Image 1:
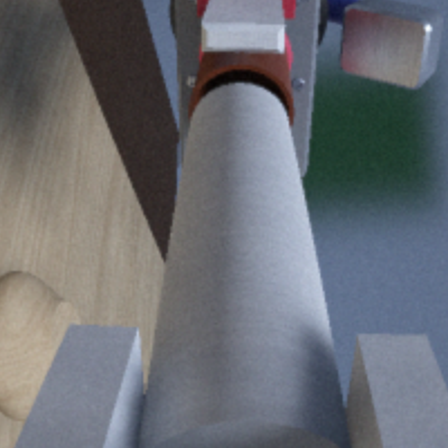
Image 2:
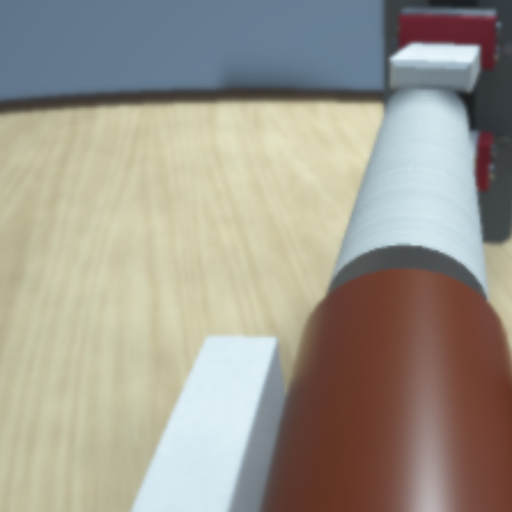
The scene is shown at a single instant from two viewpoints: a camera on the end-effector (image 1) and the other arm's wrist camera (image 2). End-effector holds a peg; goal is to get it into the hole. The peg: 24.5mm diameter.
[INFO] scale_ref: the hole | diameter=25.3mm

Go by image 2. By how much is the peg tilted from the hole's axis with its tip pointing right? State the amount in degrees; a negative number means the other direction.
-3

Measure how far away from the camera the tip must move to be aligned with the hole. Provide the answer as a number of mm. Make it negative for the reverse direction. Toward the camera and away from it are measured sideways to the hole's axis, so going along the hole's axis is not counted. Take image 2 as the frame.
0.0

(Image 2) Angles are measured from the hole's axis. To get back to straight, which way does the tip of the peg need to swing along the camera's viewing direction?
Toward the camera

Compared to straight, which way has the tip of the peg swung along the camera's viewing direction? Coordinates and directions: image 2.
Away from the camera

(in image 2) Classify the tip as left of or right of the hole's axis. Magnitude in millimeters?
right, 0.3 mm
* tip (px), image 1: (239, 129)
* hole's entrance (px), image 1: (241, 113)
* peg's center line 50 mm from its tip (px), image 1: (241, 240)
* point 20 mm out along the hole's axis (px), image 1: (238, 148)
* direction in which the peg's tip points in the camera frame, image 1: [-0.02, -0.58, 0.81]
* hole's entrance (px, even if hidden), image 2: (404, 361)
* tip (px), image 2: (406, 318)
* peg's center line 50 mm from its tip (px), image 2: (419, 186)
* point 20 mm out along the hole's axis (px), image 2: (404, 286)
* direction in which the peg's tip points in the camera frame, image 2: [-0.06, 0.52, -0.85]
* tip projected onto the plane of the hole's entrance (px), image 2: (406, 362)
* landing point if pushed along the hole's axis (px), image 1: (240, 112)
